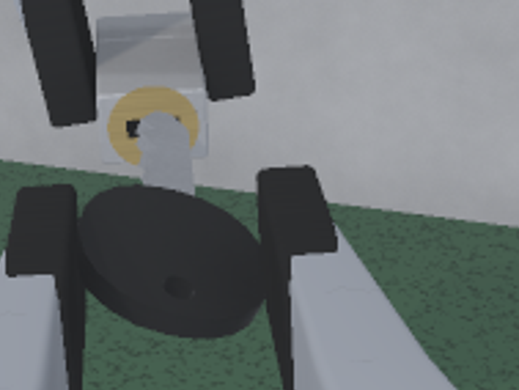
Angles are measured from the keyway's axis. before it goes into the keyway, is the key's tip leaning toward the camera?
yes
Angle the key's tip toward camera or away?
away
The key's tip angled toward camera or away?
toward
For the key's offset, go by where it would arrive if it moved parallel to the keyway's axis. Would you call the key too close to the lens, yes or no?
Yes
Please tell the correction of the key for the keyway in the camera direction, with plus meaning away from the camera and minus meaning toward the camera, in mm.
+2 mm
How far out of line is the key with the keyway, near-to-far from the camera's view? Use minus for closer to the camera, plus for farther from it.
-2 mm
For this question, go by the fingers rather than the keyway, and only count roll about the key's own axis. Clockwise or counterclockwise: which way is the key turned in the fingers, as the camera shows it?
clockwise
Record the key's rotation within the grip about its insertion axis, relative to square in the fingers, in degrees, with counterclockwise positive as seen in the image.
-21°
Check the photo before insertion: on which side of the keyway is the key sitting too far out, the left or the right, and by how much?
The right, 1 mm
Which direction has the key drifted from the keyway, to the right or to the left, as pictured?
It has drifted to the right.
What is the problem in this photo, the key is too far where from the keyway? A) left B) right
B
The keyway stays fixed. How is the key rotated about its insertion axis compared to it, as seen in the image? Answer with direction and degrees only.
clockwise 20 degrees
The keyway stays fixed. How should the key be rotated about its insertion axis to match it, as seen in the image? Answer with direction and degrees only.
counterclockwise 20 degrees
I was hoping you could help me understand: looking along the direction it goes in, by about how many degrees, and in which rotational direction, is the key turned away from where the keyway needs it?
20° clockwise
